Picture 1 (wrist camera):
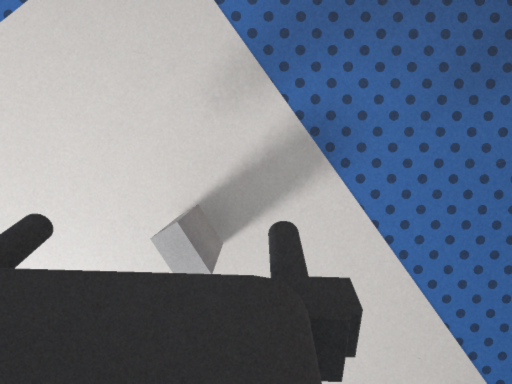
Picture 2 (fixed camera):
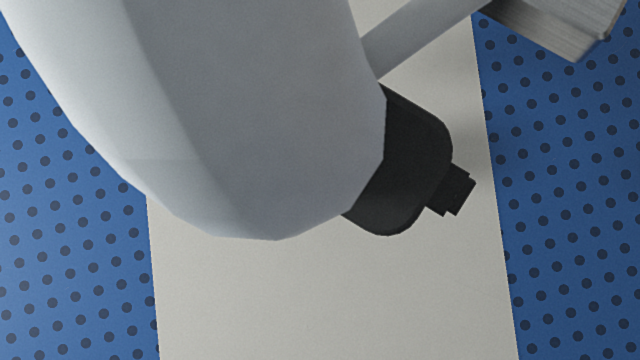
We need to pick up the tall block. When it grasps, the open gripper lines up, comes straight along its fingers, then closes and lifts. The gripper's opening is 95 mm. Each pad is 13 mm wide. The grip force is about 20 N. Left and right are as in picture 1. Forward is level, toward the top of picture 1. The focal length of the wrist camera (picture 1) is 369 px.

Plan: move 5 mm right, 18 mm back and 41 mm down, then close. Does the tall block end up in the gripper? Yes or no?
Yes

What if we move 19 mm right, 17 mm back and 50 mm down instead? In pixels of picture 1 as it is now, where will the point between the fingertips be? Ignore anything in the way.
[215, 241]

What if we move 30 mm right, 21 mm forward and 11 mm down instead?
[229, 179]

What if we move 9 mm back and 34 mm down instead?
[177, 233]
